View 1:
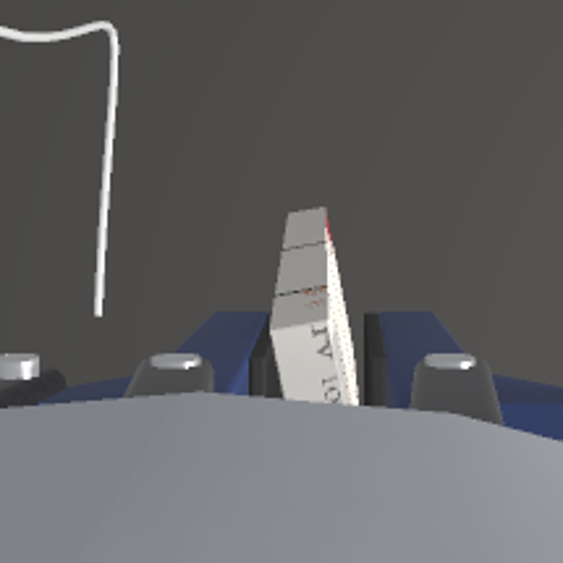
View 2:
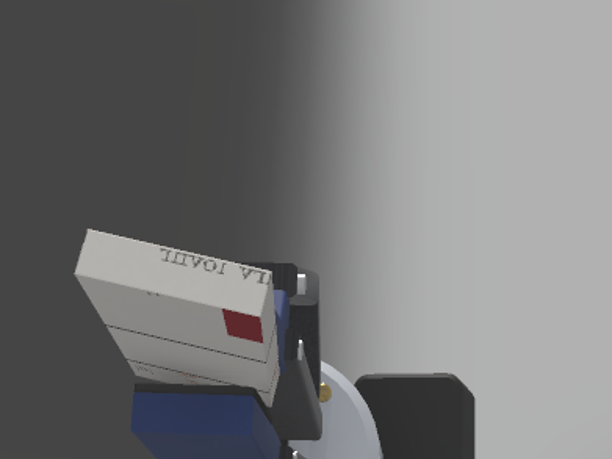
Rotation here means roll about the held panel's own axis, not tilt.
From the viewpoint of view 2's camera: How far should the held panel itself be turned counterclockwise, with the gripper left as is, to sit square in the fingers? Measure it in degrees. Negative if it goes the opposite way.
11

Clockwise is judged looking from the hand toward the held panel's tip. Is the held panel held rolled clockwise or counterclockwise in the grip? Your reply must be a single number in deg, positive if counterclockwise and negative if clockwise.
11

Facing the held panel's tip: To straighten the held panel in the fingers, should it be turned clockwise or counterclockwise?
counterclockwise

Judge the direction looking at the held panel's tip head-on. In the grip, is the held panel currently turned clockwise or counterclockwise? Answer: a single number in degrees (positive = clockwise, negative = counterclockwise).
11
